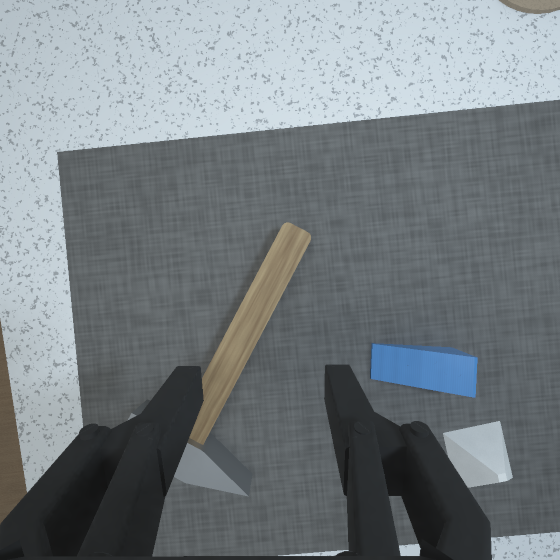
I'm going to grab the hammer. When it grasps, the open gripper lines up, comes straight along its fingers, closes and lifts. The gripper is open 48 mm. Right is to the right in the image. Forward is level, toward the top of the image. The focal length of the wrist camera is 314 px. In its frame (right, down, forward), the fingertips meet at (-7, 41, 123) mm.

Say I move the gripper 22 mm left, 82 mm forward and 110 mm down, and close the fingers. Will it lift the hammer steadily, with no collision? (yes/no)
no
